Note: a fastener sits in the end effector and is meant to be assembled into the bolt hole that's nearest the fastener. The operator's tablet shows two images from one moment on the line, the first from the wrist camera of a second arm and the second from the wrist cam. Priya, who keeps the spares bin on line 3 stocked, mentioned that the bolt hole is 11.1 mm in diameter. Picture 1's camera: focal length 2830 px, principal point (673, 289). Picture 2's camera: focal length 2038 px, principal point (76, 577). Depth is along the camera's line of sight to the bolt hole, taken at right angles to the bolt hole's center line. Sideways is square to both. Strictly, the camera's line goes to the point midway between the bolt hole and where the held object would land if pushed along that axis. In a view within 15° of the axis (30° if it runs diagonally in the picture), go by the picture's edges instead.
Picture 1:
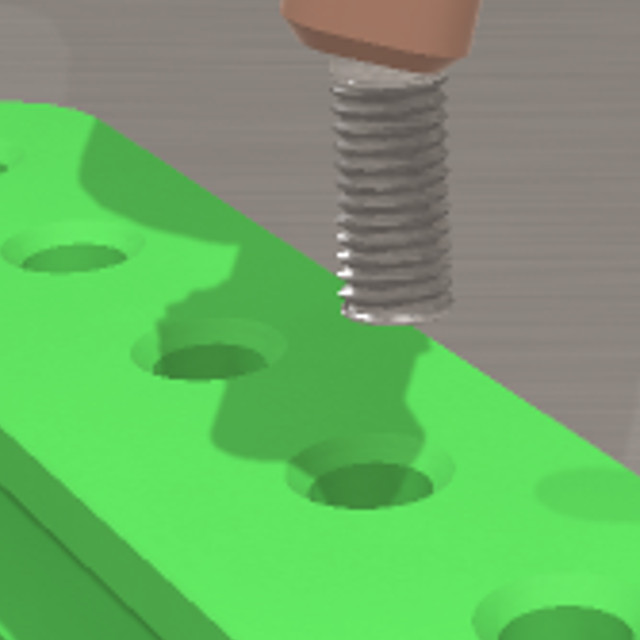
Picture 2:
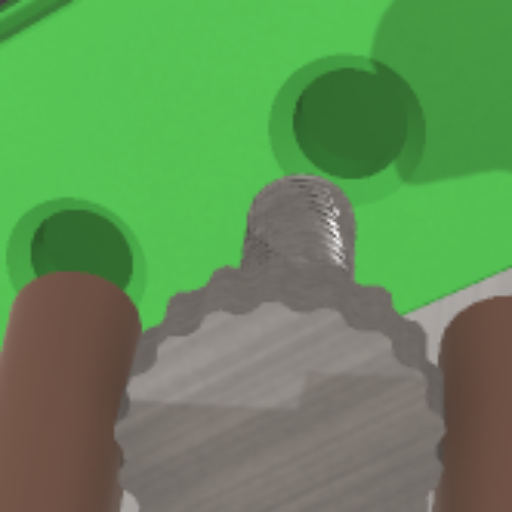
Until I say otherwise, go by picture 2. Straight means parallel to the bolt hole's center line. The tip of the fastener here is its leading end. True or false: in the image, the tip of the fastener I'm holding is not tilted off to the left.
False

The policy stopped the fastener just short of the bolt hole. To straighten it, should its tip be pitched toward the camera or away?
Its tip should be pitched toward the camera.

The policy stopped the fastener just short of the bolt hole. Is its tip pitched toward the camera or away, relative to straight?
Its tip is pitched away from the camera.

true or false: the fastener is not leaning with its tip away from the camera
false

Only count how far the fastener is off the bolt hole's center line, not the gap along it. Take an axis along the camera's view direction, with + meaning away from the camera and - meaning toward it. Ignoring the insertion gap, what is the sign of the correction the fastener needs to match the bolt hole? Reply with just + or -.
-
